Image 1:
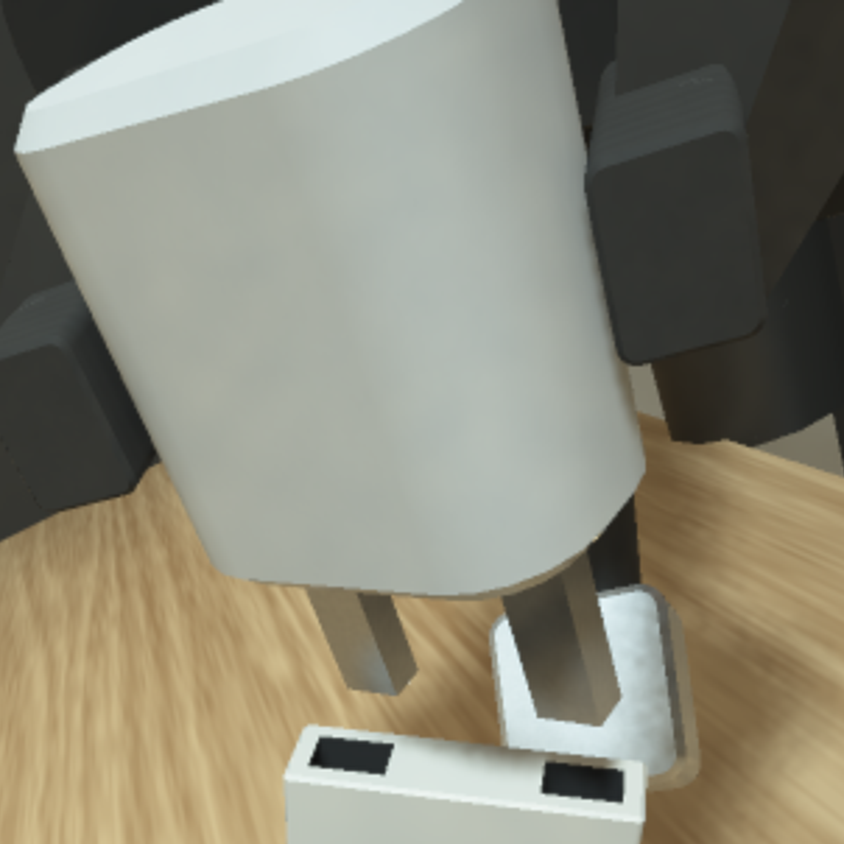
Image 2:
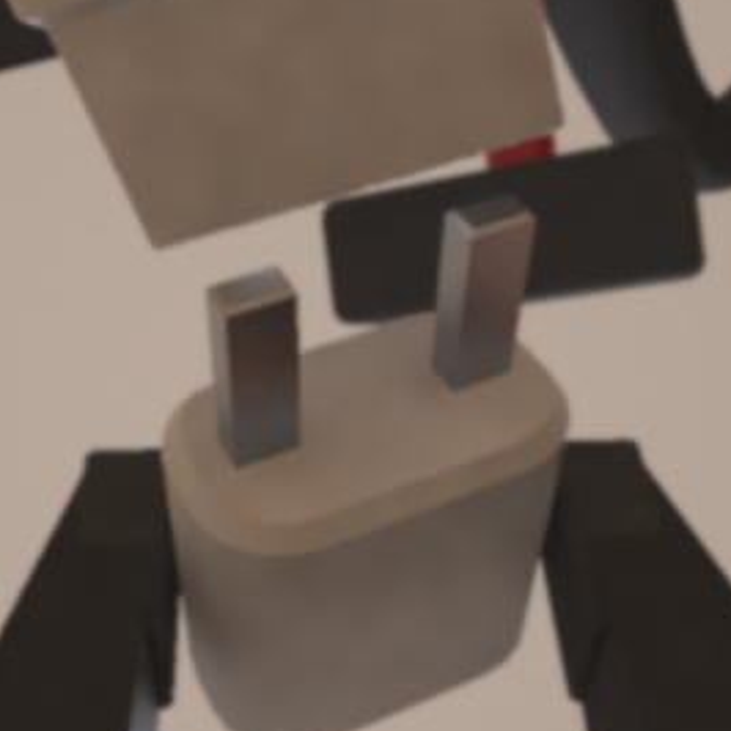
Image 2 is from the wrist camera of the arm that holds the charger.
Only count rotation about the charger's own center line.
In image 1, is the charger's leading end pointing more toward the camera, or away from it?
Away
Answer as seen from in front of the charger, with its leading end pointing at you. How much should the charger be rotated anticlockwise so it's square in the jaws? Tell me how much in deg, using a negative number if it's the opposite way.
-24
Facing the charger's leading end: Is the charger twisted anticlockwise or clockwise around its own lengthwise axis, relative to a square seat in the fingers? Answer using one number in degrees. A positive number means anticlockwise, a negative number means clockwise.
24
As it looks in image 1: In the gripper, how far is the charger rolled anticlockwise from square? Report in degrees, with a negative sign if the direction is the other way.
-24
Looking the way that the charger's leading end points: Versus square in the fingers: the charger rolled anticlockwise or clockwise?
Clockwise
